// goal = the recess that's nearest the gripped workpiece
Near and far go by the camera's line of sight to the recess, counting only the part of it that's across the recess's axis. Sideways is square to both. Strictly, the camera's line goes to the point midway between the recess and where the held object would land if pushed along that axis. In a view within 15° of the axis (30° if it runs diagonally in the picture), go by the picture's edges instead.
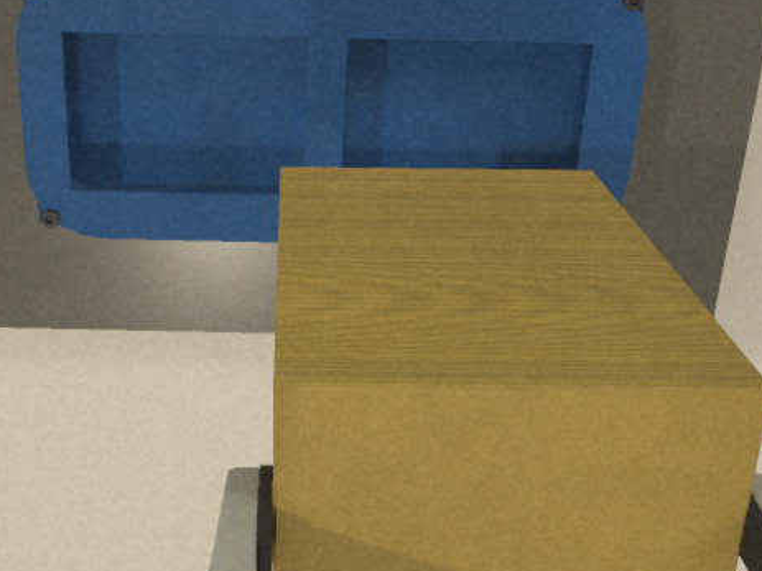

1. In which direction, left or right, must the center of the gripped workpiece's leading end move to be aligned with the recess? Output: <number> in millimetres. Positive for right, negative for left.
17.8

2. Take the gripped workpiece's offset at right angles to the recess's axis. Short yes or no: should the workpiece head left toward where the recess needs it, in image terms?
No

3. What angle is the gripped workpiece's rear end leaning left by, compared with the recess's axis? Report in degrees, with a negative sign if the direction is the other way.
0

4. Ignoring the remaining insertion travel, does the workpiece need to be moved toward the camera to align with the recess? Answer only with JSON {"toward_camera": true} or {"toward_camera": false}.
{"toward_camera": true}

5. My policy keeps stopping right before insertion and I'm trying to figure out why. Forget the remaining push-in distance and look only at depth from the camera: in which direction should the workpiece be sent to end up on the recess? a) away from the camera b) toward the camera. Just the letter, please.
b

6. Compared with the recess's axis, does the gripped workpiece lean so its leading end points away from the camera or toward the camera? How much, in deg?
away, 1 deg

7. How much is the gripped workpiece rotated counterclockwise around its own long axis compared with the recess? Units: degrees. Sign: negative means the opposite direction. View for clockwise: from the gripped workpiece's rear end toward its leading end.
1

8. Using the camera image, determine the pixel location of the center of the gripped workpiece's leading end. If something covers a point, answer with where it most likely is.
[429, 264]

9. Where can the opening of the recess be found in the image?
[463, 122]

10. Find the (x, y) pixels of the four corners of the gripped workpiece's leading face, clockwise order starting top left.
[283, 168], [588, 171], [566, 355], [281, 351]

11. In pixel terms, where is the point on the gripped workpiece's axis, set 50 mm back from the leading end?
[468, 392]

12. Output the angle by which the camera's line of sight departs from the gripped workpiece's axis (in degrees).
24 deg

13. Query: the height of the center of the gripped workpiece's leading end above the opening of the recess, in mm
65.3 mm

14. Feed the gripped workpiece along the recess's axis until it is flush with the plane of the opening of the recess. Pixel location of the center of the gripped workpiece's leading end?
[399, 158]

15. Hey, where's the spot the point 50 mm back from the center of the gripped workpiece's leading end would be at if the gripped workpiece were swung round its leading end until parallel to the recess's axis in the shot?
[467, 398]
